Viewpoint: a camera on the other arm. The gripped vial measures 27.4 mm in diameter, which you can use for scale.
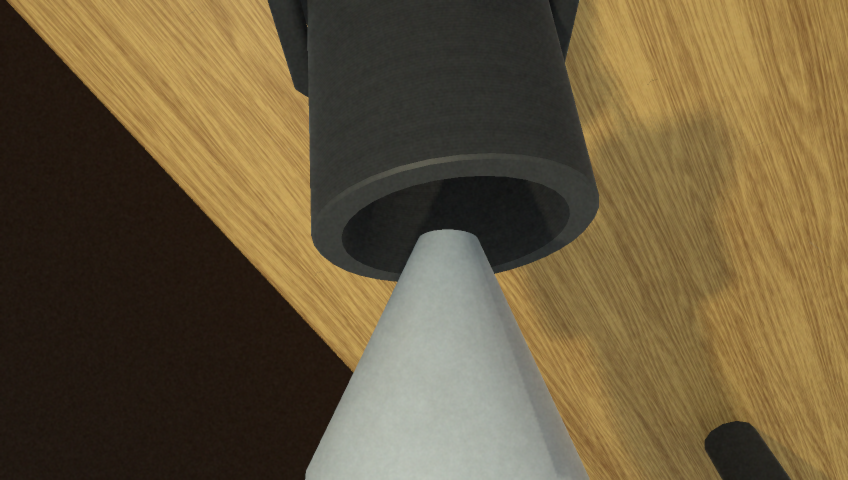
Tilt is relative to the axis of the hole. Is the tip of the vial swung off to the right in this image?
Yes.
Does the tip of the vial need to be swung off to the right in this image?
No.
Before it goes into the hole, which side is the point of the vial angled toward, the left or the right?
It's angled toward the right.
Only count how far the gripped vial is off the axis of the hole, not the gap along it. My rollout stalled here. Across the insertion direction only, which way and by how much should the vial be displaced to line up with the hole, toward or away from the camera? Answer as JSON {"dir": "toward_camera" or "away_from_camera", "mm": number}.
{"dir": "away_from_camera", "mm": 5.5}
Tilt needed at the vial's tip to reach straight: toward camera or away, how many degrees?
Away, 3°
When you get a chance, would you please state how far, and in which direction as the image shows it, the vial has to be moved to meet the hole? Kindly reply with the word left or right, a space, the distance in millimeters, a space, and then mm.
right 1.0 mm
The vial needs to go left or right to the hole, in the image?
Right
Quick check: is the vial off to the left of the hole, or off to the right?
It's off to the left.
